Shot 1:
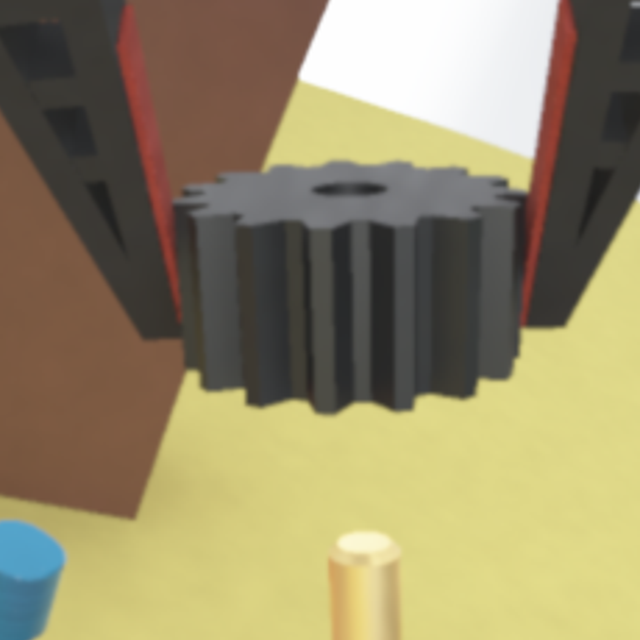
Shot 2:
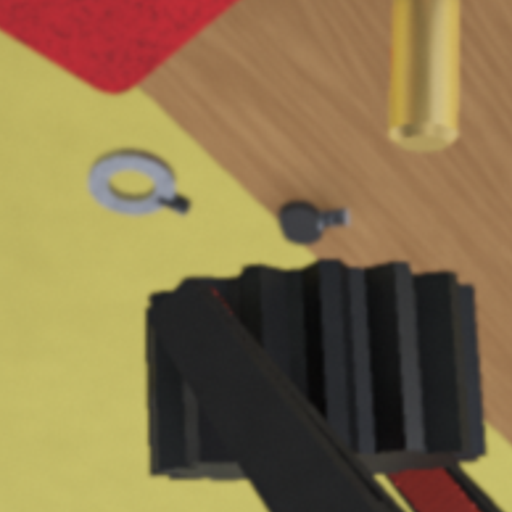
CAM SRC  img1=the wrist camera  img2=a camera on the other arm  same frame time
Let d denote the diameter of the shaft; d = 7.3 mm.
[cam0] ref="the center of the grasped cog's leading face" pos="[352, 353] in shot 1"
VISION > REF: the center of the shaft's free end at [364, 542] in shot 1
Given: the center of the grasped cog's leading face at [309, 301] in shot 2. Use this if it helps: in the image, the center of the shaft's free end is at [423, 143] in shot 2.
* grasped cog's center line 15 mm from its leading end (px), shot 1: [350, 212]
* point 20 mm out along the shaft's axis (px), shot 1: [359, 344]
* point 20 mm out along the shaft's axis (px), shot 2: [419, 334]
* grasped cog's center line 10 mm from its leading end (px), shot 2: [314, 396]
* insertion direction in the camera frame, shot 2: [0.02, -0.99, 0.15]
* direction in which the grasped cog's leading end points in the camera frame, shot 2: [-0.07, -0.98, 0.18]
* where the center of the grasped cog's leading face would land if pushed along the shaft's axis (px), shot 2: [315, 153]
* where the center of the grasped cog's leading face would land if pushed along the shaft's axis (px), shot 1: [355, 499]

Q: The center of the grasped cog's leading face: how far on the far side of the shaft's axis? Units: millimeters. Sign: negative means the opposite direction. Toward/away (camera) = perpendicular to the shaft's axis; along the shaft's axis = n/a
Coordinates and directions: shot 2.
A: +4.5

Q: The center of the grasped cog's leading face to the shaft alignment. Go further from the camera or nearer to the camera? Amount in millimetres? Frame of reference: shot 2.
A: nearer, 4.5 mm

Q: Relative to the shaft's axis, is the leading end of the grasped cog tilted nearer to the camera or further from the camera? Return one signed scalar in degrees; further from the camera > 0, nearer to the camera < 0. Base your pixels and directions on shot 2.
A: +2
